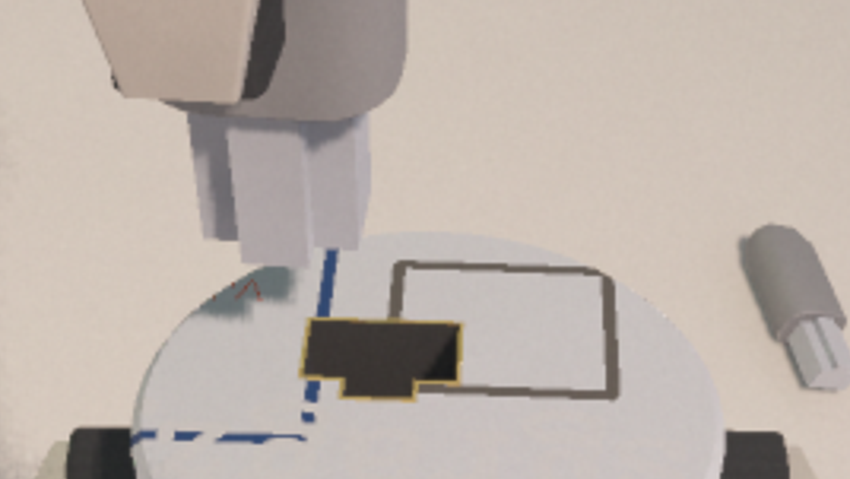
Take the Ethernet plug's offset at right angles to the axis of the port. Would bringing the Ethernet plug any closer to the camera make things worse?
No
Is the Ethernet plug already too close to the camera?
No
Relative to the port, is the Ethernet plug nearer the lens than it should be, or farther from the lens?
Farther
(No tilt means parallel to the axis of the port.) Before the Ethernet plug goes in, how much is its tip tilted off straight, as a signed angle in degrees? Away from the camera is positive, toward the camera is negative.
+8°
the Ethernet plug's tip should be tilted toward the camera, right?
yes
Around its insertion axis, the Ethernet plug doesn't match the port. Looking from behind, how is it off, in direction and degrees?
Clockwise by 4°
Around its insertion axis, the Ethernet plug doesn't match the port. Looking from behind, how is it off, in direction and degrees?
Clockwise by 4°
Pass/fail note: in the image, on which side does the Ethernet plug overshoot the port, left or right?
Left
